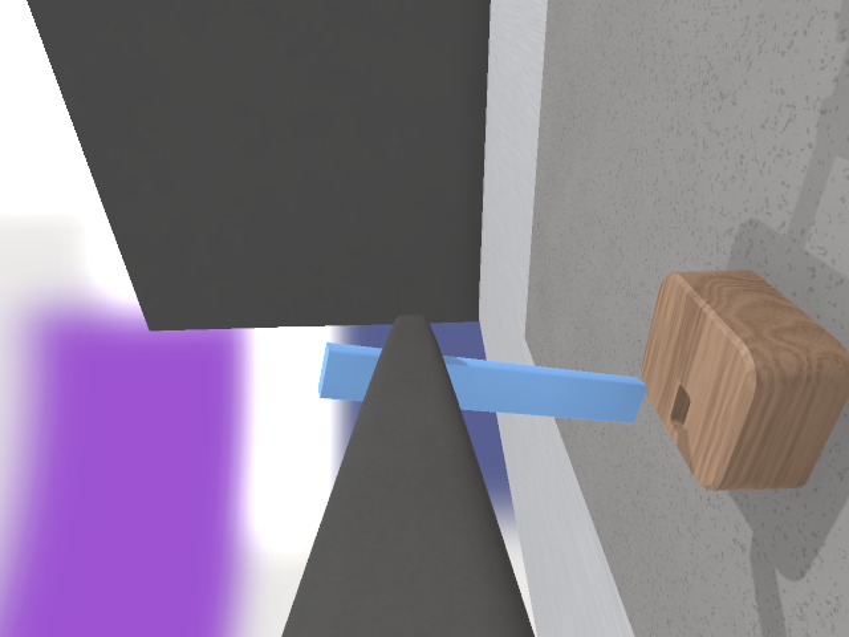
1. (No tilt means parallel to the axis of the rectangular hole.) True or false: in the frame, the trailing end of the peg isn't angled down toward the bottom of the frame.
True
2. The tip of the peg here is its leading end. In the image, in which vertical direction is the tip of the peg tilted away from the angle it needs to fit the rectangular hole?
Down
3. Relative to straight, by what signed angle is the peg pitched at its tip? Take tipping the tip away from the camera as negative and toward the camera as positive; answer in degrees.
-20°
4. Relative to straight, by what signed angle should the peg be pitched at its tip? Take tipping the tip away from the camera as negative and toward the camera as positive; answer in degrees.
+20°
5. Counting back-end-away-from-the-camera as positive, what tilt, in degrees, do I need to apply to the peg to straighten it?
20 degrees
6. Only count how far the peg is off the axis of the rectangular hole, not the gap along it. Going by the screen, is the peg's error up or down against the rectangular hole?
The error is up on the screen.
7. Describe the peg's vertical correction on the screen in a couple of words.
Move it down
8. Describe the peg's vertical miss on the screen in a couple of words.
Too far up
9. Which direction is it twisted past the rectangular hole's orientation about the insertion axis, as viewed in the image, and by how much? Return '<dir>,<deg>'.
counterclockwise,12
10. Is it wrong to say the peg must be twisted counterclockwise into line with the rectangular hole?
Yes
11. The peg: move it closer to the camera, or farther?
Farther
